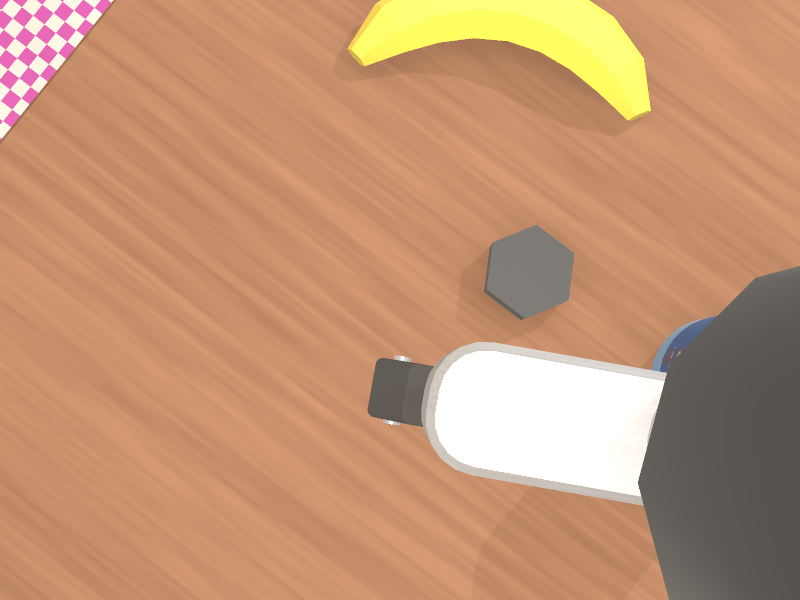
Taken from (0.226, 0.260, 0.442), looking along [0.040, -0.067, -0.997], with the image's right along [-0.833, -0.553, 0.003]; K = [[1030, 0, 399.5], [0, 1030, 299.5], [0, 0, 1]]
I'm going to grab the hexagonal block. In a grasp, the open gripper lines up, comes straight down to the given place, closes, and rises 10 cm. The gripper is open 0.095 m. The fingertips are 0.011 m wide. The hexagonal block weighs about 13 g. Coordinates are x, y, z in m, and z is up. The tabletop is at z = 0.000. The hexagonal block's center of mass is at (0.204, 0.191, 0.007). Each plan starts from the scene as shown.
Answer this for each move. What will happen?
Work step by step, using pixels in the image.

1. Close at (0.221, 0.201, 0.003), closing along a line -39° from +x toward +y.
Open fingertips: (447, 167) and (517, 377)
Their height above the table: 0.003 m
Way in: clear.
The fingers overlap it by 0.011 m from their tips.
They meet a corner or a slope.
That's too steep for friction to hold.
Answer: It slips out as the fingers close.

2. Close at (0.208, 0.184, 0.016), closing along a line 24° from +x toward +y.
Open fingertips: (420, 230) and (645, 270)
Their height above the table: 0.016 m
Way in: clear.
Between the pads: nothing. They close 0.002 m short of it.
Answer: The fingers miss it, and close on air.
